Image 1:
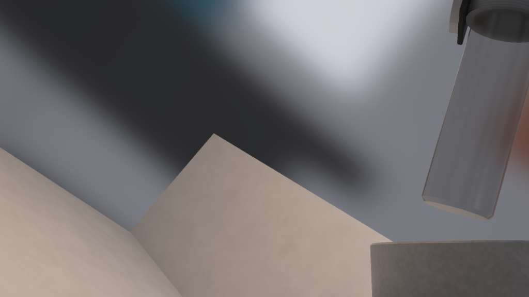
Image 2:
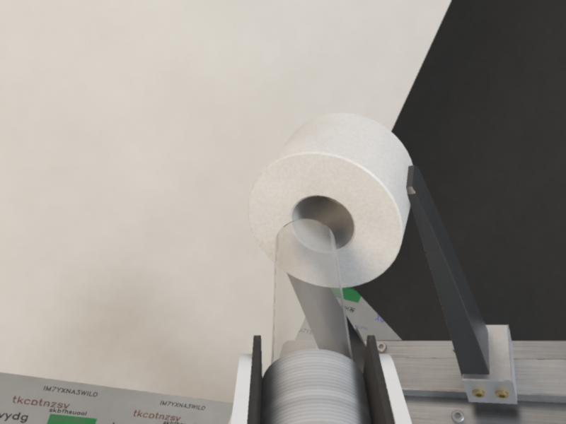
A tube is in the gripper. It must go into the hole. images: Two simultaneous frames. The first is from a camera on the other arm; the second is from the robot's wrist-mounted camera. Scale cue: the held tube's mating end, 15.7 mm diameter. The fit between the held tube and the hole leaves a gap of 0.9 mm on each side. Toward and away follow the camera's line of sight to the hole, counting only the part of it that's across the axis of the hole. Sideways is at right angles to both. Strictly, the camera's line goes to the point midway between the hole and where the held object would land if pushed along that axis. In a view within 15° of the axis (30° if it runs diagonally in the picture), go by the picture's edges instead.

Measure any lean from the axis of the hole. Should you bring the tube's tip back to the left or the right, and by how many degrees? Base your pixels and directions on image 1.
The right, 19°

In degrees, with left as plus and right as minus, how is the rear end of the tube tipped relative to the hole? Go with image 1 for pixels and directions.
-19°

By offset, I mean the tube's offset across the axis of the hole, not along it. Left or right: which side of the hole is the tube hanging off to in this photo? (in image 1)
left

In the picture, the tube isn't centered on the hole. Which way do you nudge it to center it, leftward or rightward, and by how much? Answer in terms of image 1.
Rightward, 2.5 mm

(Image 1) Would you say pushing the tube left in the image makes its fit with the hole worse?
Yes

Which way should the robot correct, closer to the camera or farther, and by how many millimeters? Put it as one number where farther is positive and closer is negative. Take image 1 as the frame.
+1.3 mm
